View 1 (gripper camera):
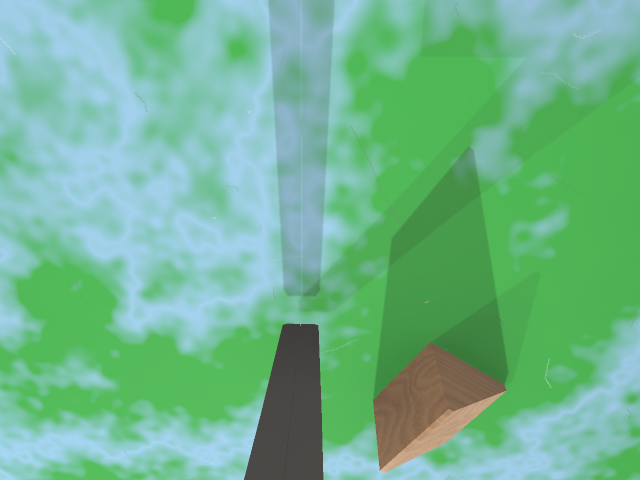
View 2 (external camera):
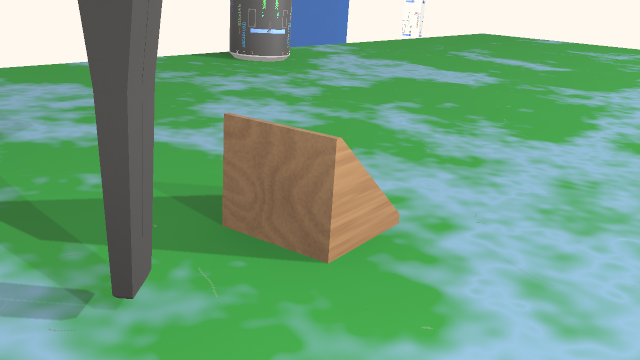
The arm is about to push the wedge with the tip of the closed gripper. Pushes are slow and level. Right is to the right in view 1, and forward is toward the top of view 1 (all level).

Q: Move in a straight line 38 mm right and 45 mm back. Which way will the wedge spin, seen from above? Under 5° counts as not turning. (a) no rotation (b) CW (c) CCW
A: c
